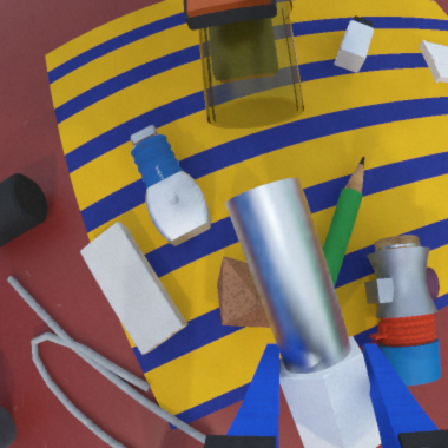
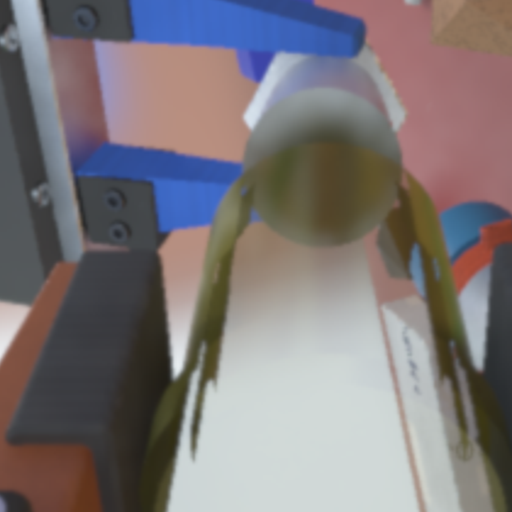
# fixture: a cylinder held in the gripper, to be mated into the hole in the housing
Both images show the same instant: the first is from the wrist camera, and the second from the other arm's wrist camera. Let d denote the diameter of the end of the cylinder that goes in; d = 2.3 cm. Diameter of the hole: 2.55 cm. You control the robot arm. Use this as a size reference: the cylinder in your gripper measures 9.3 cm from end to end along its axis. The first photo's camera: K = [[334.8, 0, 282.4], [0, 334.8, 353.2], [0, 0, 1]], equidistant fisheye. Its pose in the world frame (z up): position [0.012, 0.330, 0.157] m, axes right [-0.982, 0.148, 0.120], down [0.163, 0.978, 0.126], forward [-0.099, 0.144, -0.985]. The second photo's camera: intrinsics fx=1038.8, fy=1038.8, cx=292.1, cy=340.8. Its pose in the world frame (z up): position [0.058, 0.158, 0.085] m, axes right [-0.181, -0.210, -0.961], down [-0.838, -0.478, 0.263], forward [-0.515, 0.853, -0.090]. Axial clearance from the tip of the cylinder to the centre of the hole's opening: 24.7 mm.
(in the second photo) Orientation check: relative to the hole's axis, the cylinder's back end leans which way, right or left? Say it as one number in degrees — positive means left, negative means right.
-1
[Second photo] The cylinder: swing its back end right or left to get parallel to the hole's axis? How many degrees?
Left, 1°
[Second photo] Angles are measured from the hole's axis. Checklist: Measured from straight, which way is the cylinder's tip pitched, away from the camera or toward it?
The tip is pitched 12° toward the camera.
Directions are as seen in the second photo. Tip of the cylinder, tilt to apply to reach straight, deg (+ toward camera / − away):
-12°
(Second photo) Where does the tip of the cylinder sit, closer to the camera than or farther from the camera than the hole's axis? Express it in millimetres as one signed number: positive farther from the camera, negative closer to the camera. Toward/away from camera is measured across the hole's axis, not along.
-1
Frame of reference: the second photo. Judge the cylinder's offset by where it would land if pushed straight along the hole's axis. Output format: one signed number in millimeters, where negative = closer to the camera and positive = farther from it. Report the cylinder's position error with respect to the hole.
-1
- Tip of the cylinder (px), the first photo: (262, 190)
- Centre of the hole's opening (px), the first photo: (255, 114)
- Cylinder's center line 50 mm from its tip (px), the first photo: (312, 340)
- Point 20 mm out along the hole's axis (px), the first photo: (263, 175)
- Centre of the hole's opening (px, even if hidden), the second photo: (326, 254)
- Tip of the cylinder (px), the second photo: (322, 169)
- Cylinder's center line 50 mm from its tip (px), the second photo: (325, 120)
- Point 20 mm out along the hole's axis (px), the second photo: (325, 189)
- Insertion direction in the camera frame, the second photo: [-0.02, 0.53, -0.85]
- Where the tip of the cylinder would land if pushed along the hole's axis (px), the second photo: (323, 247)
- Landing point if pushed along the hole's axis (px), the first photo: (252, 114)
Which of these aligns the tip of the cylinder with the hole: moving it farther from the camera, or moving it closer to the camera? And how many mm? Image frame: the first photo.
0 mm
